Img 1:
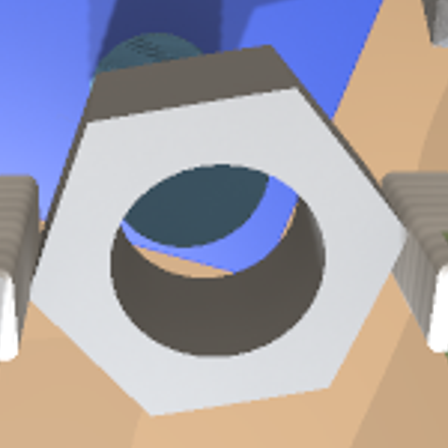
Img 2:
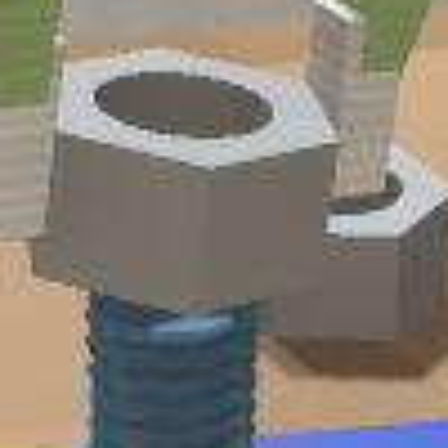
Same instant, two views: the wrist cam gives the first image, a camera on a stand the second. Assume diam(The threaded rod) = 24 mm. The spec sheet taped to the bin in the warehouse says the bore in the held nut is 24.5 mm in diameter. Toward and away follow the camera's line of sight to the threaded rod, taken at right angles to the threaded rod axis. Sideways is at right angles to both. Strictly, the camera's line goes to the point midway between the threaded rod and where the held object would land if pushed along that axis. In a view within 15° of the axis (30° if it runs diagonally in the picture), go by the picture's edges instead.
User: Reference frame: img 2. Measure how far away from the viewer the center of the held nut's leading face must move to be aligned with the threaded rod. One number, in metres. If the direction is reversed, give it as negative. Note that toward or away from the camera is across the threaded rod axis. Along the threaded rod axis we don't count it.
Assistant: 0.000

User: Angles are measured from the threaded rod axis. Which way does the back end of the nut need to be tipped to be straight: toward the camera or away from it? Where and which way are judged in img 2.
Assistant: The back end needs to be tipped toward the camera.

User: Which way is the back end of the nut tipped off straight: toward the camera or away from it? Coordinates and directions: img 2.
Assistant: The back end is tipped away from the camera.

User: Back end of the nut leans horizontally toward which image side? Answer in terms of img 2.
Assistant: Right

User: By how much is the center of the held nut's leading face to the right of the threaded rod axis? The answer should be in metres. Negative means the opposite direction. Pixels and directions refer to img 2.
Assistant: -0.001
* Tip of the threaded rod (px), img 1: (190, 175)
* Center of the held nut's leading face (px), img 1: (206, 196)
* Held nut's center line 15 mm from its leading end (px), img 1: (215, 245)
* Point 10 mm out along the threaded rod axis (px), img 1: (203, 203)
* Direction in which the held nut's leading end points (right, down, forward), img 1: [-0.02, -0.43, 0.90]
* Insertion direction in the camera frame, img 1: [-0.13, -0.43, 0.90]
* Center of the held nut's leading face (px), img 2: (166, 245)
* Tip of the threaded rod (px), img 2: (172, 293)
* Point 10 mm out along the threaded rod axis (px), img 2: (174, 225)
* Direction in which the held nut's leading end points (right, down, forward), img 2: [-0.13, 0.98, 0.17]
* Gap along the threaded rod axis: 0.007 m
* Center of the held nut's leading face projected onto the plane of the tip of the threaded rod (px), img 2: (165, 294)
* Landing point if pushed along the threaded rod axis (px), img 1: (197, 176)

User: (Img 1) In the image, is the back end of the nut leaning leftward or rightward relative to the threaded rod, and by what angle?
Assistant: Leftward, 6°

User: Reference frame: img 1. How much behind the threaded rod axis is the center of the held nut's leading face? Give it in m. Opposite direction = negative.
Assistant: 0.001
